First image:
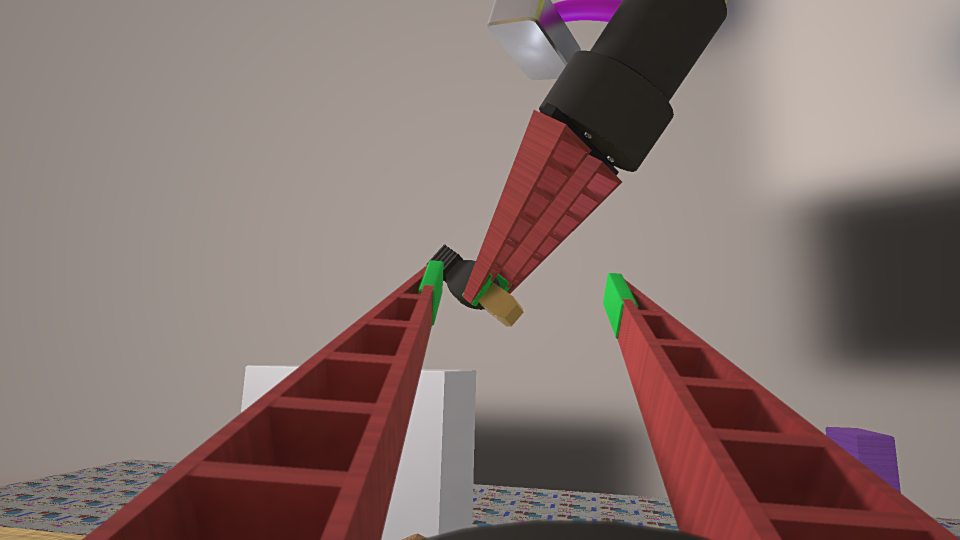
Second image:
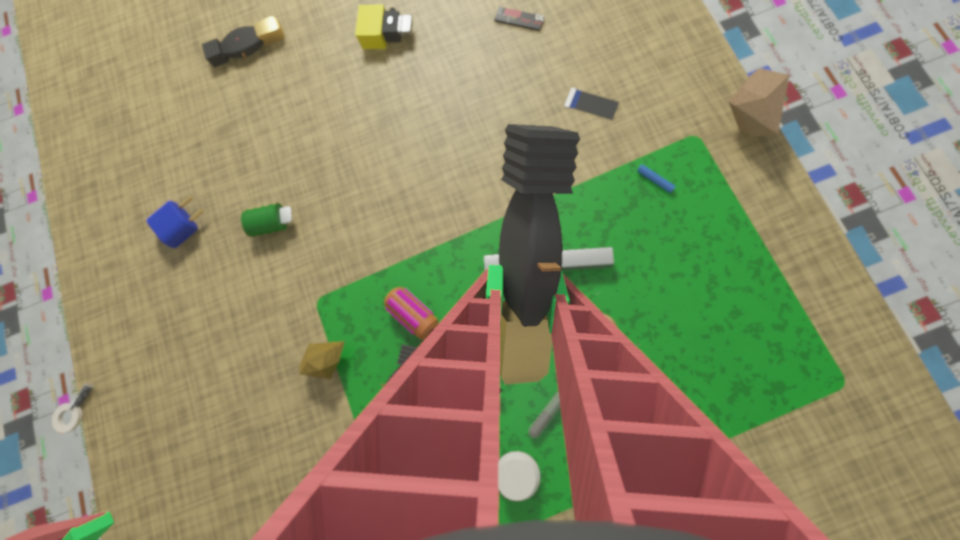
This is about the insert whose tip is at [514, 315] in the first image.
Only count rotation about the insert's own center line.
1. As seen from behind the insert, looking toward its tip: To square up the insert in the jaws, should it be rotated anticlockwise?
no

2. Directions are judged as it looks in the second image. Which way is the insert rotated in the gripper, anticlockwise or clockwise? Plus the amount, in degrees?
17° anticlockwise
